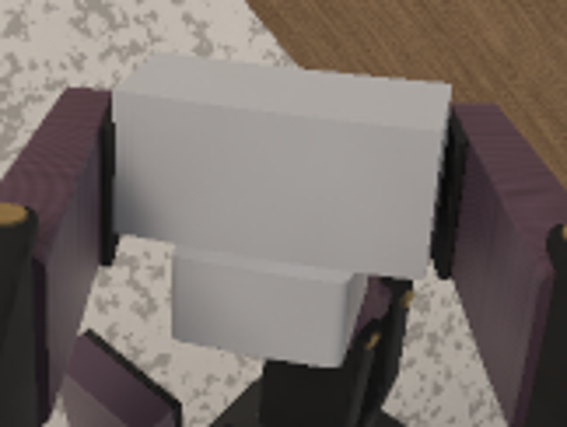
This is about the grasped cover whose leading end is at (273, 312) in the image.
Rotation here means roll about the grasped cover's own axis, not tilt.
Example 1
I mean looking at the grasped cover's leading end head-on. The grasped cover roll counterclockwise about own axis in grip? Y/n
yes
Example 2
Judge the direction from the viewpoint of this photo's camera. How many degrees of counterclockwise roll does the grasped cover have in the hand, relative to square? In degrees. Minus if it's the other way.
-14
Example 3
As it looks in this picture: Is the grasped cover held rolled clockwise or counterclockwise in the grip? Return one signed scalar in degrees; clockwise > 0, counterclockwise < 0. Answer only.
14
